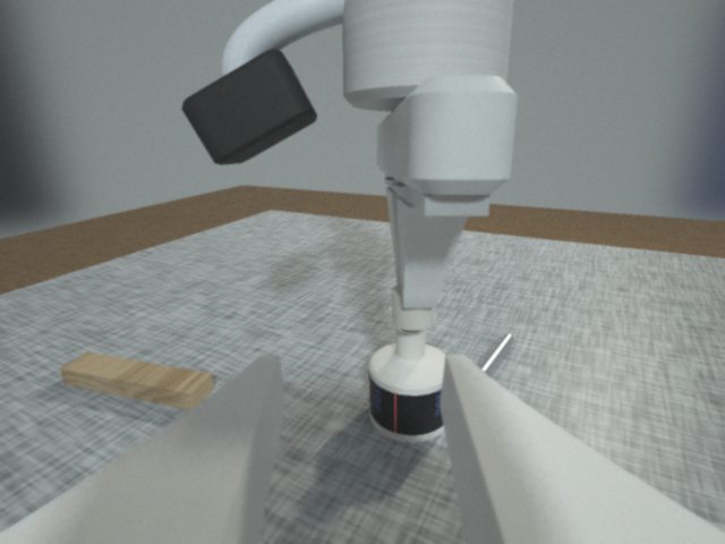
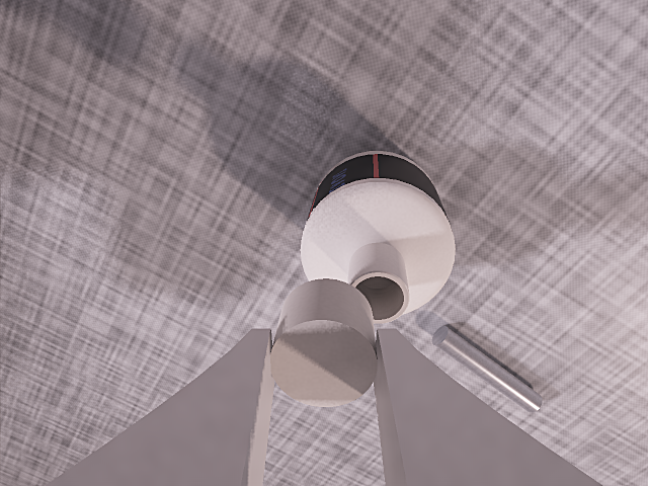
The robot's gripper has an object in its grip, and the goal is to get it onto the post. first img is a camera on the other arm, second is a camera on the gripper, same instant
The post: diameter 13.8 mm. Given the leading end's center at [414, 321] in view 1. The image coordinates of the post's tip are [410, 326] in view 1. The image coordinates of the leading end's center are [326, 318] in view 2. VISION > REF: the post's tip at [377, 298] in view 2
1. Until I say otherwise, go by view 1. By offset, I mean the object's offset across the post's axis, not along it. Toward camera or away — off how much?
10.4 mm toward the camera.
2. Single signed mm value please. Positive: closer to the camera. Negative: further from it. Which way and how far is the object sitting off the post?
10.4
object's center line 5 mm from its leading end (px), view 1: [413, 310]
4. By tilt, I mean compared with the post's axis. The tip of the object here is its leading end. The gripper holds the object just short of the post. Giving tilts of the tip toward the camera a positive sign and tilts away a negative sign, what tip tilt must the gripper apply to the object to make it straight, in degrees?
-2°
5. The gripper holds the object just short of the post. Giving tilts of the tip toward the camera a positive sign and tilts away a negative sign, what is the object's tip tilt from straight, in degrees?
+2°
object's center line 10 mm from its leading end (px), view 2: [324, 348]
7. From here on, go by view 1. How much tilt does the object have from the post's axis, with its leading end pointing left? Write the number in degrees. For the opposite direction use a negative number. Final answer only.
-3
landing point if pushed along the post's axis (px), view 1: [413, 338]
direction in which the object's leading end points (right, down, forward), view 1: [0.08, 0.95, 0.31]
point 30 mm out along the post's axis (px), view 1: [411, 266]
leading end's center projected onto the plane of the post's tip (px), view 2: [329, 295]
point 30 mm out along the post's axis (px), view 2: [381, 404]
